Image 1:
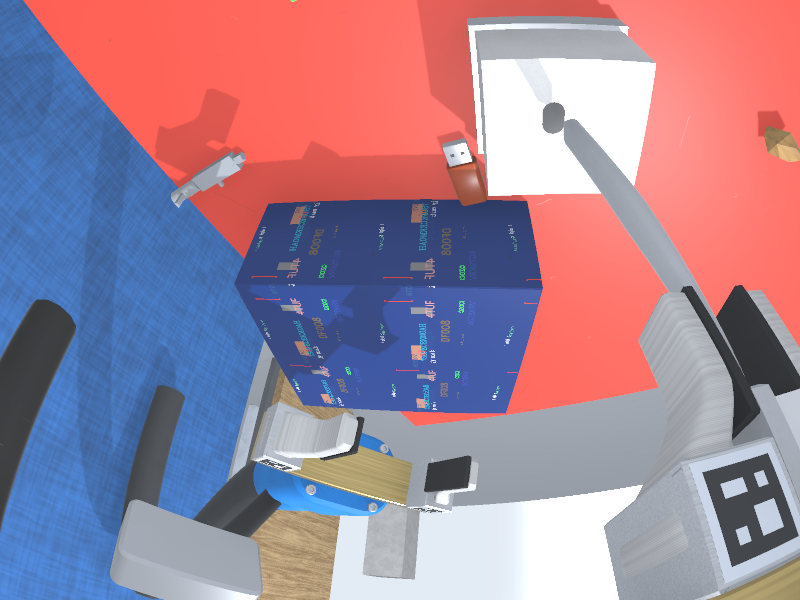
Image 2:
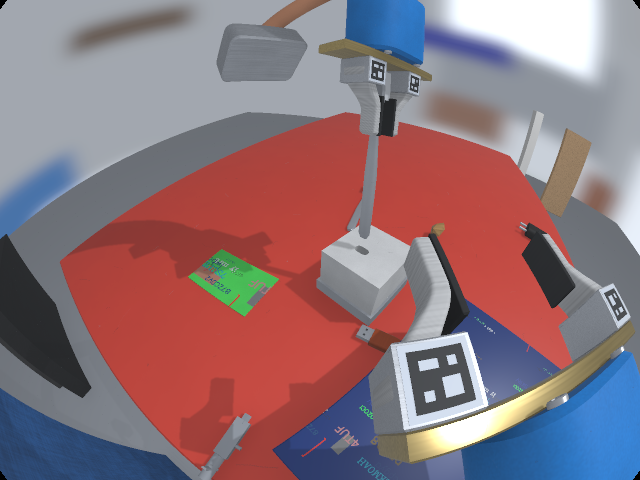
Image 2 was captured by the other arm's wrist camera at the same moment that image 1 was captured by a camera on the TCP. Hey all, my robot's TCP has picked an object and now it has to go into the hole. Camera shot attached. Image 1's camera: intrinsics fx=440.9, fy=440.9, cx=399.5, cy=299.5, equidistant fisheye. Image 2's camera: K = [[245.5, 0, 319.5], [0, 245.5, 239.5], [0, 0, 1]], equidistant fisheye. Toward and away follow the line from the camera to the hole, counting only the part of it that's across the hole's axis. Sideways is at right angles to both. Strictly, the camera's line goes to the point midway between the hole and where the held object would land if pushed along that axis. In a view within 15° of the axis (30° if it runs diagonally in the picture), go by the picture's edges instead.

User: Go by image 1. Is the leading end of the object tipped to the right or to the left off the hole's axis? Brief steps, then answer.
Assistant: Leading end at [567, 128]
50 mm back along its center line: [629, 206]
If it were straight, that would be at [606, 225]
The difference has a component of 27.5 px to the right
At about 3.76 px/mm, that's 27.5 / 3.76 = 7.3 mm
Its rear end leans asin(7.3 / 50) = 8° that way, so its leading end points to the left
Answer: Left
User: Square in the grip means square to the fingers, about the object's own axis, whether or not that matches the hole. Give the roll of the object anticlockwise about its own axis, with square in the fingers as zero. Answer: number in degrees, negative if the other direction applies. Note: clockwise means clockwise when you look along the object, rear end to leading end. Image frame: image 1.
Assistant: 8
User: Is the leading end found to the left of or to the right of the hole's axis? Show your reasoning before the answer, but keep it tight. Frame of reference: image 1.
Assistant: Leading end at [567, 128], hole at [553, 118]
Gap along the axis ≈ 11.3 mm
Pushed straight in, it lands at [561, 113]
Its miss has a component of 9.0 px to the right
Scale that way ≈ 2.67 px/mm
Offset = 9.0 / 2.67 = 3.4 mm
Answer: Right
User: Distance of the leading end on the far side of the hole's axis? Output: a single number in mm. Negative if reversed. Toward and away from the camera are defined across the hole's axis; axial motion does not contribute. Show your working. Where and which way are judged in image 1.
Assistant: Image 1: leading end at [567, 128], hole at [553, 118]
Image 2: leading end at [363, 237], hole at [361, 250]
Let g be the gap along the axis, d the offset away from image 1's camera, and s the offset to the right in image 1
s ≈ 3.4 mm
In image 1 it looks 4.8 mm out along the axis: 0.5 g + 0.86 d - 0.02 s = 4.8
In image 2 it looks 10.8 mm out along the axis: 0.76 g - 0.07 d + 0.65 s = 10.8
Solving: g = 11.2 mm, d = -0.9 mm
Answer: -0.9
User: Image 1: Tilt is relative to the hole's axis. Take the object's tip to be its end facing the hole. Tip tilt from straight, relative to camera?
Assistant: 4° away from the camera.
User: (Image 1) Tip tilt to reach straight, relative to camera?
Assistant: 4° toward the camera.
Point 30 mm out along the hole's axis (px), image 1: [571, 163]
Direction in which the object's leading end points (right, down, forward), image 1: [-0.01, -0.70, 0.72]
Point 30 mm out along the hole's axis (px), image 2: [367, 221]
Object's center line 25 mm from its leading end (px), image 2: [366, 210]
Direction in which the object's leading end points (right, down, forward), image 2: [-0.03, 0.86, 0.50]
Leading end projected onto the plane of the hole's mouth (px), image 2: [361, 247]
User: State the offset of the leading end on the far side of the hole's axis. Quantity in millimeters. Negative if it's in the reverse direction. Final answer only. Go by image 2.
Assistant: 3.5
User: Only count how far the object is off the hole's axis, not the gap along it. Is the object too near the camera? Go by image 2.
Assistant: No
